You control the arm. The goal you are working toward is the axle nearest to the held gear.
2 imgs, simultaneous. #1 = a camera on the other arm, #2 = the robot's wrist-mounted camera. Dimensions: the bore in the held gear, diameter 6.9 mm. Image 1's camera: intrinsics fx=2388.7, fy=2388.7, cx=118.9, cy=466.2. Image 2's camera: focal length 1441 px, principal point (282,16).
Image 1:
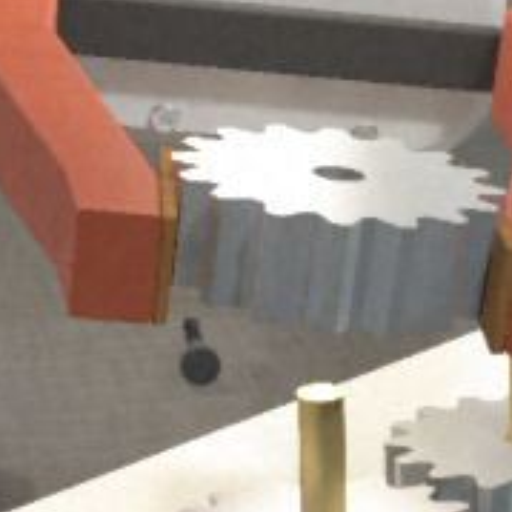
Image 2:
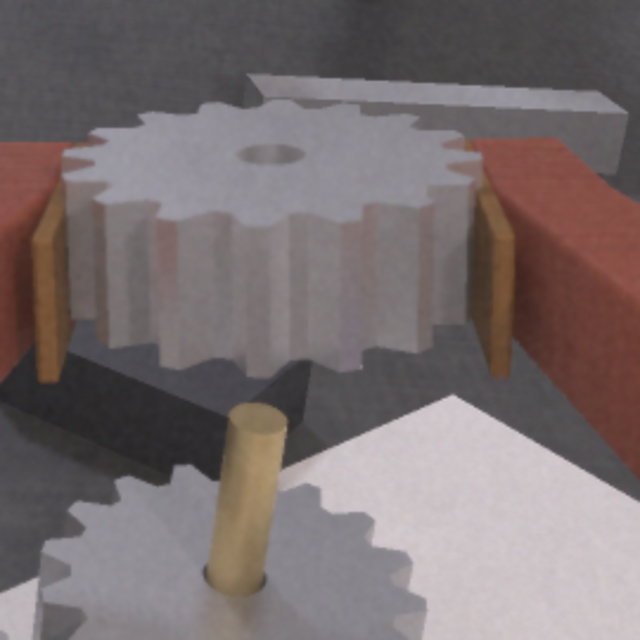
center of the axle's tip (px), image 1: (321,392)
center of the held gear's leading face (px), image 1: (323,279)
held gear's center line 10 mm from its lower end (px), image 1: (334,202)
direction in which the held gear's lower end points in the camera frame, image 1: [-0.09, 0.91, 0.40]
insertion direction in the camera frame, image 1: [0.05, 0.94, 0.35]
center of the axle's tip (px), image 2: (258,418)
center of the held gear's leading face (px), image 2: (272,285)
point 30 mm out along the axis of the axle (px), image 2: (299,144)
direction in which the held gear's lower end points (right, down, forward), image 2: [0.01, 0.98, 0.20]
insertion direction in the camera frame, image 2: [-0.14, 0.96, 0.25]
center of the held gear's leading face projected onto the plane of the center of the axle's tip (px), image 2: (252,417)
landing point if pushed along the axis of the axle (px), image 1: (325,392)
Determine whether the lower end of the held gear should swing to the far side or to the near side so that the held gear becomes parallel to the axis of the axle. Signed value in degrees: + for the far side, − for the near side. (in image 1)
-2.7
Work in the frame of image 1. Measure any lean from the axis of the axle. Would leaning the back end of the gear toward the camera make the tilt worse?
Yes
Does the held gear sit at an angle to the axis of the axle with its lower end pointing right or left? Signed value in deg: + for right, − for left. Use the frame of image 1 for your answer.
-8.4
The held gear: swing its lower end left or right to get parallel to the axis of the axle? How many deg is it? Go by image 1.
right, 8.4°
